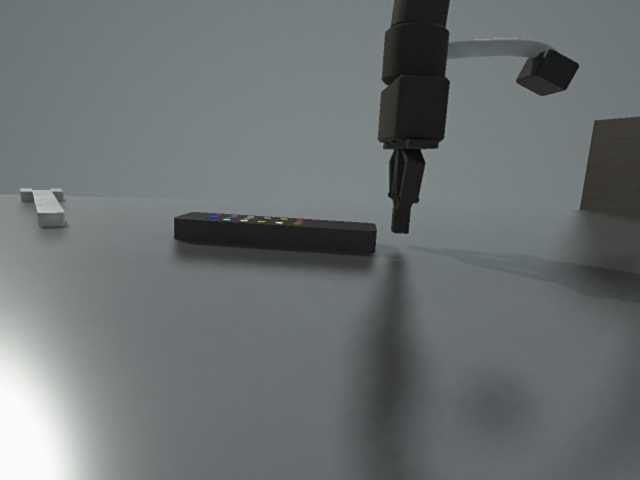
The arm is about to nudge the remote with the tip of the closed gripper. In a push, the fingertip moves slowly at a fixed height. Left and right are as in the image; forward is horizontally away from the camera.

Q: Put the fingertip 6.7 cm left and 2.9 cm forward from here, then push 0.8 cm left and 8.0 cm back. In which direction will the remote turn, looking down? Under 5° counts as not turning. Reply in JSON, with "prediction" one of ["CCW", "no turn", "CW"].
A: {"prediction": "CW"}
